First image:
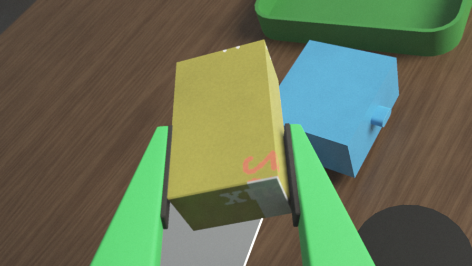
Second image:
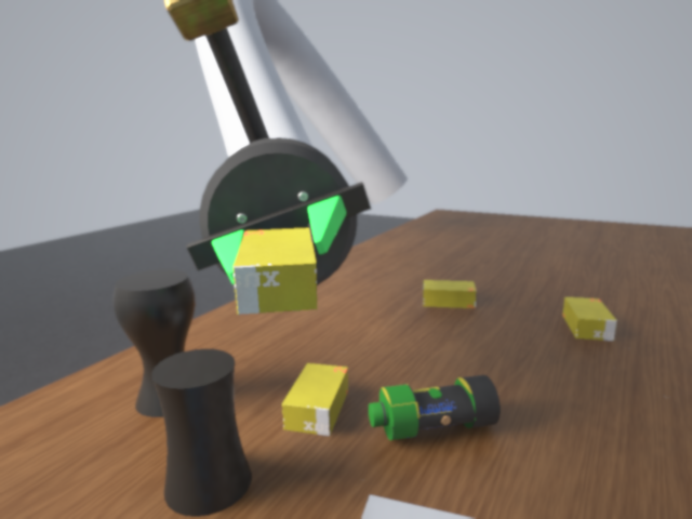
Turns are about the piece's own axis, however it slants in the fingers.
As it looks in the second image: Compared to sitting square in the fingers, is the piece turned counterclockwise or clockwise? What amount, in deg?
18° clockwise
